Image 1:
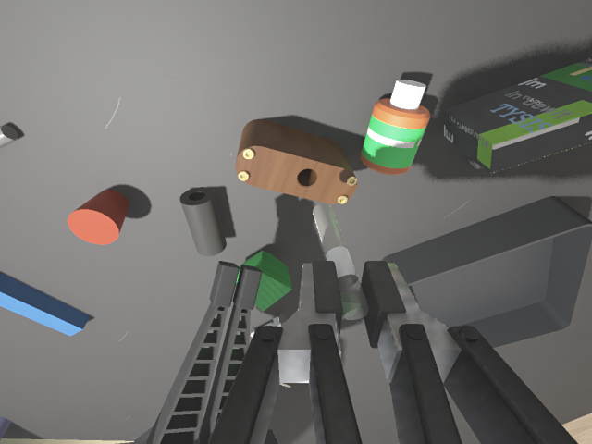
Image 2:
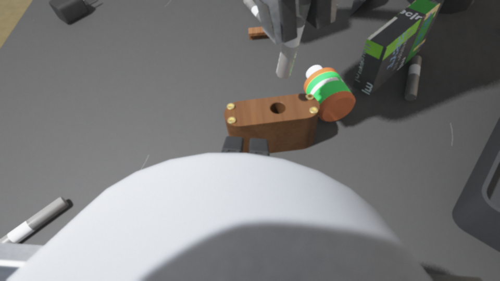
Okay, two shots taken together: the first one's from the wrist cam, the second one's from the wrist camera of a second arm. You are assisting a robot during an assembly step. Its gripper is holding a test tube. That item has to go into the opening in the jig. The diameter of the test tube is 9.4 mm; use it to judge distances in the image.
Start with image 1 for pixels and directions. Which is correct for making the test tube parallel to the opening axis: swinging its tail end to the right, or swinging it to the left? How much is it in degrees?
4.1 deg left
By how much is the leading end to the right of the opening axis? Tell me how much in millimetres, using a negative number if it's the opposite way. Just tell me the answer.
4
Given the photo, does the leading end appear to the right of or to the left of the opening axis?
Right
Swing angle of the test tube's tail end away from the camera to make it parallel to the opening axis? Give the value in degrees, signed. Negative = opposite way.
-9.3
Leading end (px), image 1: x=322, y=209
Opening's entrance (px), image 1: x=307, y=178
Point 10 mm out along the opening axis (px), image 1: x=309, y=187
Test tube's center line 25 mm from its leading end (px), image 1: x=335, y=250
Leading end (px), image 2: x=283, y=73
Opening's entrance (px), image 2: x=277, y=107
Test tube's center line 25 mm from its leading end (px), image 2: x=290, y=43
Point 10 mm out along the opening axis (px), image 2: x=277, y=98
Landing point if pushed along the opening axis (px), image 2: x=282, y=105
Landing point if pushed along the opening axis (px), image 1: x=314, y=177
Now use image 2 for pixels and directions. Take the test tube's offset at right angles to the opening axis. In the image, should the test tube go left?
Yes
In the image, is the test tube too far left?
No
